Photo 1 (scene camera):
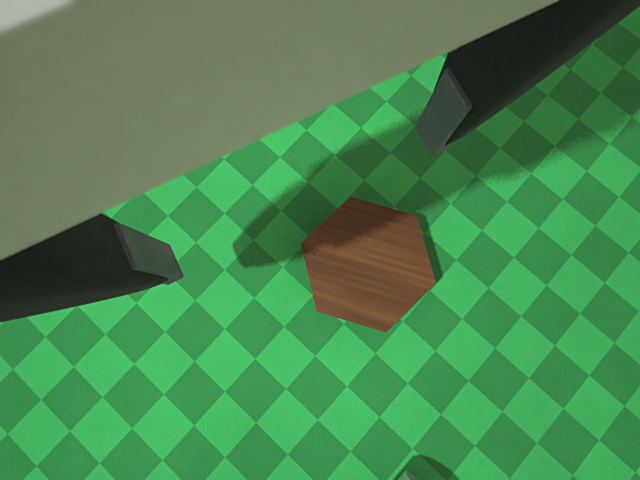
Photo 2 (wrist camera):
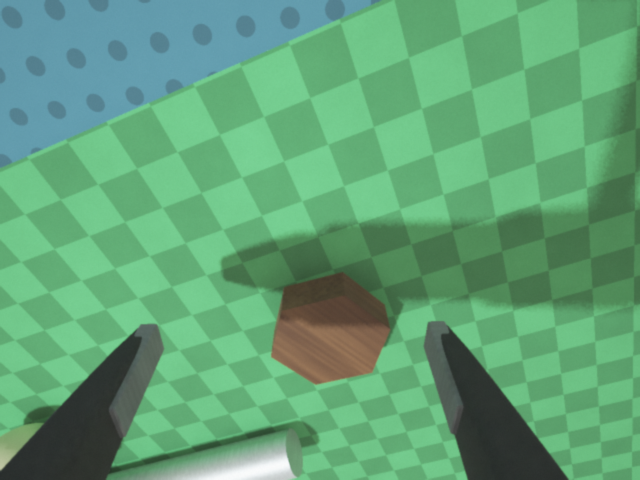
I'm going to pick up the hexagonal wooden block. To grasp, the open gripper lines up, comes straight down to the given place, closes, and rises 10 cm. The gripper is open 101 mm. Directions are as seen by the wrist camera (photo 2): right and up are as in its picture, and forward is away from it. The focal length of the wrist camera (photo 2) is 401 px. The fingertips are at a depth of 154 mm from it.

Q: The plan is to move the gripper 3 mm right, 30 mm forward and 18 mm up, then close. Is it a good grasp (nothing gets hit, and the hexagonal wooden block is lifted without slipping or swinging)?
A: No.

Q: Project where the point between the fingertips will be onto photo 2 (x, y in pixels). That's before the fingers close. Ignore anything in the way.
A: (305, 279)

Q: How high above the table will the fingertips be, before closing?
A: 9 mm

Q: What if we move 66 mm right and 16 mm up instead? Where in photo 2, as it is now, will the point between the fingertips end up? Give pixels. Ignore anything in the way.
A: (464, 294)

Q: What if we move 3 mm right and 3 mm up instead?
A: (300, 326)

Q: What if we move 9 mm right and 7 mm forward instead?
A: (318, 331)

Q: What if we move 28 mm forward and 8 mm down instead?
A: (297, 339)

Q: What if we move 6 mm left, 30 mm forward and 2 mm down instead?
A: (285, 324)

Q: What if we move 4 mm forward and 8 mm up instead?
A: (294, 312)

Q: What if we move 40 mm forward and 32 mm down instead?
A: (298, 382)
